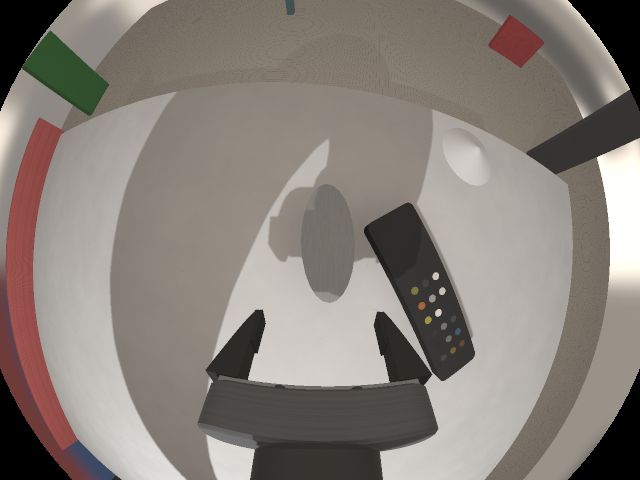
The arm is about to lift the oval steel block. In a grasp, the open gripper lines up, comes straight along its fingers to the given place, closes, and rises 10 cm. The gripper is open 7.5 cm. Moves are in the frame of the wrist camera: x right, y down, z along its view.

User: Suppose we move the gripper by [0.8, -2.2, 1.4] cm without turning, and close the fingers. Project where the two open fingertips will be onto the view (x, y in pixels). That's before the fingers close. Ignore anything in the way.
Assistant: [279, 282] and [382, 283]

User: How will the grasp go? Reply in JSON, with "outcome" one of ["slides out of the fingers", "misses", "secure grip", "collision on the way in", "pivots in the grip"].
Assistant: {"outcome": "misses"}

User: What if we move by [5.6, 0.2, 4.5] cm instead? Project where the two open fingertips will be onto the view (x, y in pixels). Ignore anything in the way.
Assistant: [340, 302] and [419, 299]

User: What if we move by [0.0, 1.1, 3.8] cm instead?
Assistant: [276, 313] and [363, 315]

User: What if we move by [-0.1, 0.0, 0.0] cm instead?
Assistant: [263, 316] and [374, 318]
